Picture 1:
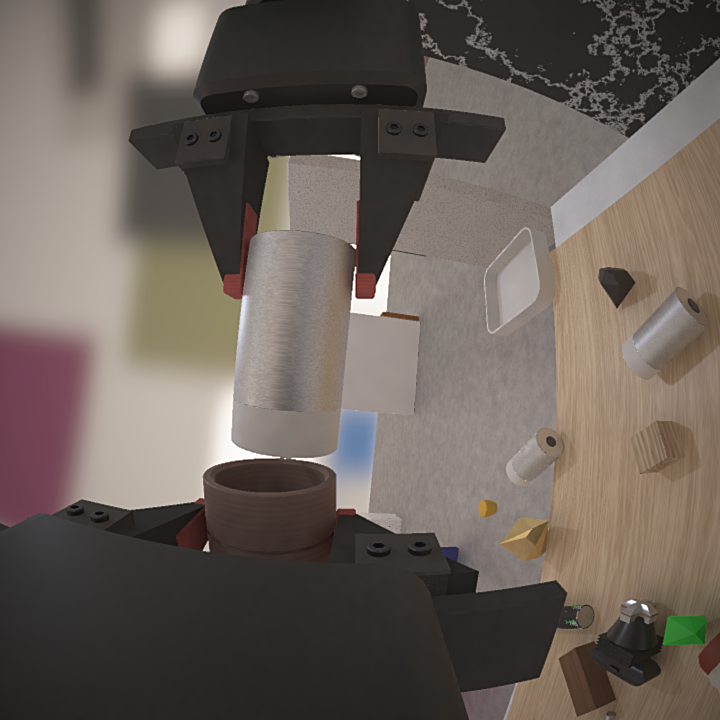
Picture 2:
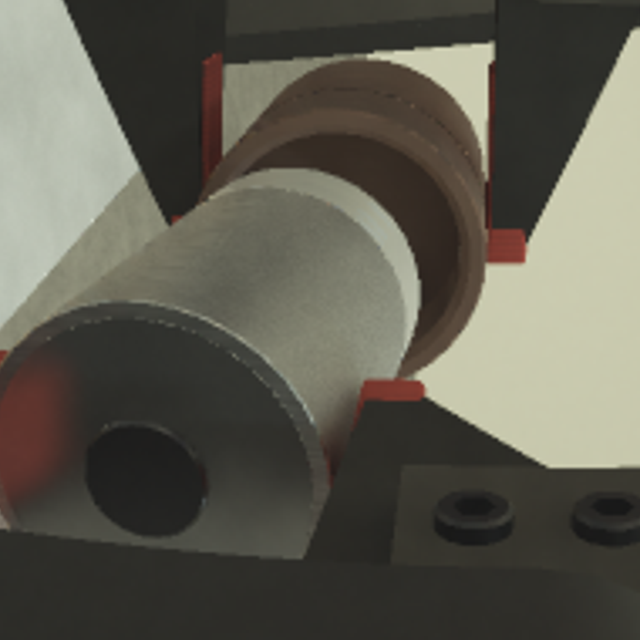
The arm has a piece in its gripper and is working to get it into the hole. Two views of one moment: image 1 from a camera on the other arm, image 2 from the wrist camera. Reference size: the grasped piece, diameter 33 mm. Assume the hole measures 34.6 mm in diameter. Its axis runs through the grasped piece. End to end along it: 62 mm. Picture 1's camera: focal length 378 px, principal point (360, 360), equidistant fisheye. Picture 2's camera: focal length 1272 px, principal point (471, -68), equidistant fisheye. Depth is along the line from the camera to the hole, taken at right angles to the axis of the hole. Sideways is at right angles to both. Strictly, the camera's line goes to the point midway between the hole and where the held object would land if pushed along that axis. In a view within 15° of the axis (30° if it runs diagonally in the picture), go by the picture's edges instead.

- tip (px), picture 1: (284, 443)
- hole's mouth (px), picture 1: (269, 473)
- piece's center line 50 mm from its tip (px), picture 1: (299, 280)
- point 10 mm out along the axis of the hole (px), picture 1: (268, 442)
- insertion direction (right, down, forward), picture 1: [-0.02, 1.00, -0.02]
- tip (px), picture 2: (296, 288)
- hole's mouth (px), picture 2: (336, 255)
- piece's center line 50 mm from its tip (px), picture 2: (184, 430)
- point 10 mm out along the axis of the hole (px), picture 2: (328, 277)
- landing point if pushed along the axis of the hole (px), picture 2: (305, 266)
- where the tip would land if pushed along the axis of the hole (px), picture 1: (284, 472)
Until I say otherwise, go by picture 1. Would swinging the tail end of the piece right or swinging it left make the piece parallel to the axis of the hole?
left
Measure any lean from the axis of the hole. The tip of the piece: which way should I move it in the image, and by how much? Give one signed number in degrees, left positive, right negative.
-4°
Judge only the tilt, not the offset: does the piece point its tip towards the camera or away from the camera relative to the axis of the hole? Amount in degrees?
away, 3°
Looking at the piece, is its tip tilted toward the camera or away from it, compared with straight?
away
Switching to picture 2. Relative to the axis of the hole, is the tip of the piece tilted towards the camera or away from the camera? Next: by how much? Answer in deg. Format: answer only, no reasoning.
0°
